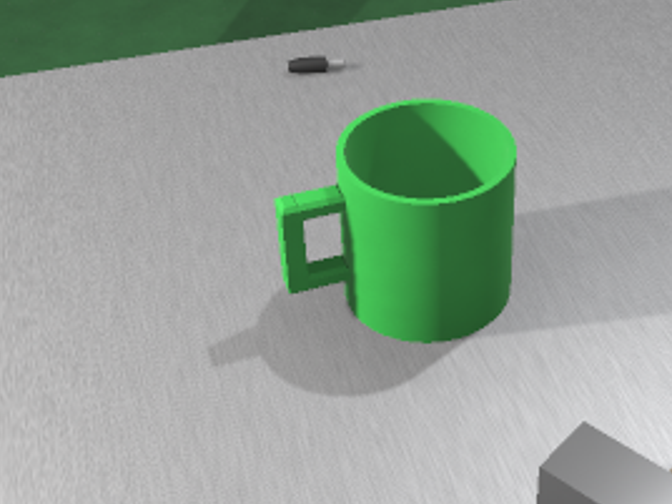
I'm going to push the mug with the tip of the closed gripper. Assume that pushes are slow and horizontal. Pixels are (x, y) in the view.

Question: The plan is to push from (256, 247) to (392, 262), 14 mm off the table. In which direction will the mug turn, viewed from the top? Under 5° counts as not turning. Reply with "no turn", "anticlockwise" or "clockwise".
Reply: no turn

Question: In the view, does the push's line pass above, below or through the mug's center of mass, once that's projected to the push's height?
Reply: Through it

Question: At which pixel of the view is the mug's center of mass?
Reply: (414, 233)

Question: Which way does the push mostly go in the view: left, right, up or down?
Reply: right
